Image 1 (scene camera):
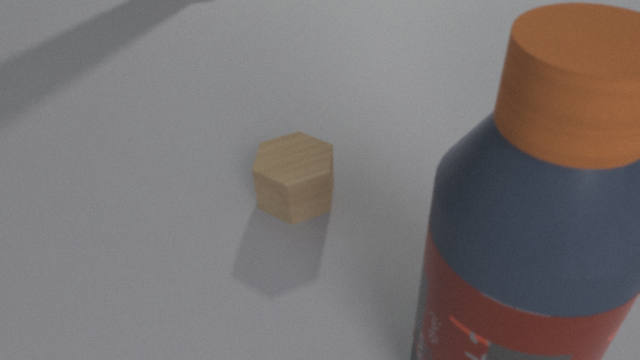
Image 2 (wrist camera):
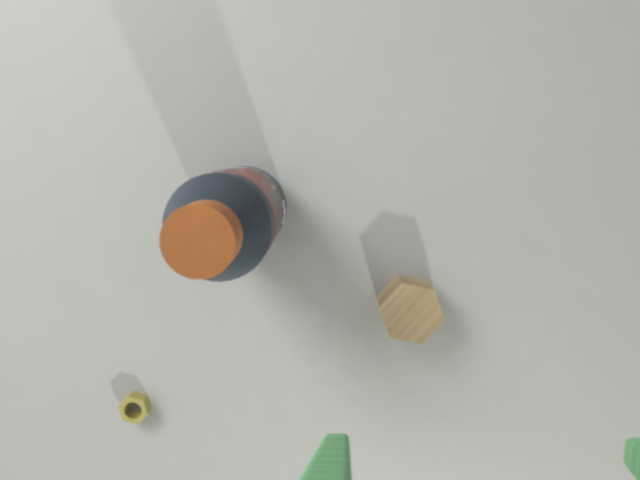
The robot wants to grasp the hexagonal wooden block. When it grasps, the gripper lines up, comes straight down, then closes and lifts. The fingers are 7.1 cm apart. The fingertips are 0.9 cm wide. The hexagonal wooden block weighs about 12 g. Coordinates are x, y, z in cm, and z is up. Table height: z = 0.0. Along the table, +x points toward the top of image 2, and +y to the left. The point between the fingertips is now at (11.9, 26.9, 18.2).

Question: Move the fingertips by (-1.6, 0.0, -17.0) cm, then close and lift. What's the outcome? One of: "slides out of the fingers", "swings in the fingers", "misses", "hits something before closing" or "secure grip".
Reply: secure grip
